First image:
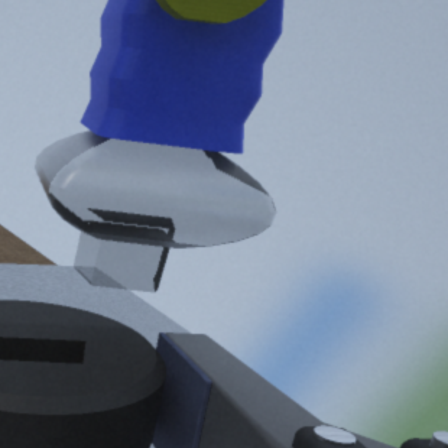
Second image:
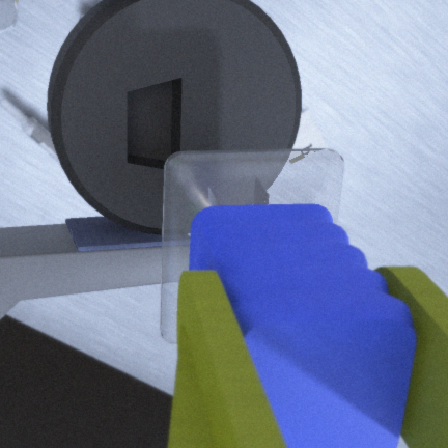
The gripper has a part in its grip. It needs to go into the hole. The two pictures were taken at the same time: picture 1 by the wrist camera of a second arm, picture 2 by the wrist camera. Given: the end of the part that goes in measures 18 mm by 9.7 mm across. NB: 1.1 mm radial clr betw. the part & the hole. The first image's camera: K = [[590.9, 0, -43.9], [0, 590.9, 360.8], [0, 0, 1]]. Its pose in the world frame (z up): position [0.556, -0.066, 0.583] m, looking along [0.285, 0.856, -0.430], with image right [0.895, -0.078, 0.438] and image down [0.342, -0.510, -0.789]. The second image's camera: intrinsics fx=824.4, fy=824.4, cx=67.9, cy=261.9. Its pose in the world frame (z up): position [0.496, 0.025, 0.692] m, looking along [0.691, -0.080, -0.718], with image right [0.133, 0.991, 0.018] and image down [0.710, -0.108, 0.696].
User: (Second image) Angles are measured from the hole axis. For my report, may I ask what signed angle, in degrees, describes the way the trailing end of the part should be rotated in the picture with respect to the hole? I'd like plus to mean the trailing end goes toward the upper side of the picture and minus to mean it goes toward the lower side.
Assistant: +4.2°
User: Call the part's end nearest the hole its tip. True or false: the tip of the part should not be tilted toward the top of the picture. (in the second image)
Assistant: True
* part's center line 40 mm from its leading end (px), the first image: (172, 70)
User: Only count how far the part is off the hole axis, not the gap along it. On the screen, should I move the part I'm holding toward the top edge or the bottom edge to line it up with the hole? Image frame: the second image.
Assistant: top
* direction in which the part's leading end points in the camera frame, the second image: [-0.01, -0.41, 0.91]
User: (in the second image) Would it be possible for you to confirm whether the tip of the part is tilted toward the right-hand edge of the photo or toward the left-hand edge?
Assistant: It is tilted toward the right-hand edge.
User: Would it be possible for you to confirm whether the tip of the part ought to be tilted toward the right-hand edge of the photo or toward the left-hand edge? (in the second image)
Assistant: It ought to be tilted toward the left-hand edge.
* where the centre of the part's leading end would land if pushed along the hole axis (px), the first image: (111, 327)
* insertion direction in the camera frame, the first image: [-0.04, 0.92, 0.40]
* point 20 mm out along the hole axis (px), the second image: (172, 146)
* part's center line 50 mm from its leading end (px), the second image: (286, 327)
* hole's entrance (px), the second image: (154, 126)
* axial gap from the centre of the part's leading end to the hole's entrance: 0.0104 m
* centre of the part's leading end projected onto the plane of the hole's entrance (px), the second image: (216, 201)
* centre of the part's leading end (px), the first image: (118, 281)
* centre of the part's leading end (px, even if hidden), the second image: (229, 214)
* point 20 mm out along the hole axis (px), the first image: (48, 247)
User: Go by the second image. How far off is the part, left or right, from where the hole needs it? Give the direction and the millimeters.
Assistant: 15.0 mm right
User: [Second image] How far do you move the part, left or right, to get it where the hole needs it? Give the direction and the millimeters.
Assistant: 15.0 mm left
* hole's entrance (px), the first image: (38, 349)
